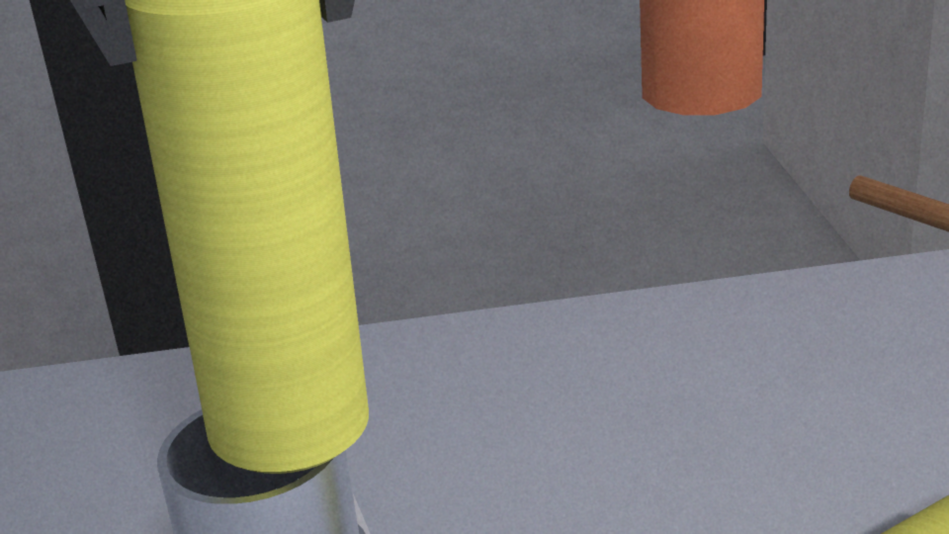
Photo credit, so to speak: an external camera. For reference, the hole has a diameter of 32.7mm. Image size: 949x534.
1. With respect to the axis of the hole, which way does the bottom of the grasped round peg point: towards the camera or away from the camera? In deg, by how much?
Away, 1°

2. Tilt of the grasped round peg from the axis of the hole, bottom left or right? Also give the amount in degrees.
Left, 1°

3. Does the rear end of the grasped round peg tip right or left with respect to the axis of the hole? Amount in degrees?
Right, 1°

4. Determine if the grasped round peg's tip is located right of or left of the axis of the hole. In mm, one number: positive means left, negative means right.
-8

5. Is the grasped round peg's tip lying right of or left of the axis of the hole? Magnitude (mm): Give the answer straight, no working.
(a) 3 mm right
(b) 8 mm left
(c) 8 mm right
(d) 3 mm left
c

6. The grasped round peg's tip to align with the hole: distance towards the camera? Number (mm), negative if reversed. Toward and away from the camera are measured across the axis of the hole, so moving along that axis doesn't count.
+2

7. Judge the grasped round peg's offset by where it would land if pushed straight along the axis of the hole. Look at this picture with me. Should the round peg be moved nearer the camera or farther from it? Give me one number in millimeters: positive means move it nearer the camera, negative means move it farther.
+2 mm
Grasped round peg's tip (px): (289, 429)
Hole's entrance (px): (250, 444)
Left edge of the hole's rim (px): (166, 462)
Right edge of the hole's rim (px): (332, 427)
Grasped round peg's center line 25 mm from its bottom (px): (272, 322)
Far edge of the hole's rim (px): (243, 399)
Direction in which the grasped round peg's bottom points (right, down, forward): [0.06, 0.87, 0.49]
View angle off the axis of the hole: 55°

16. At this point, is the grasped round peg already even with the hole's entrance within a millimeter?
Yes
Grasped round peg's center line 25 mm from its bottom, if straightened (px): (270, 321)
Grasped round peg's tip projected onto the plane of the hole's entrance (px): (290, 431)
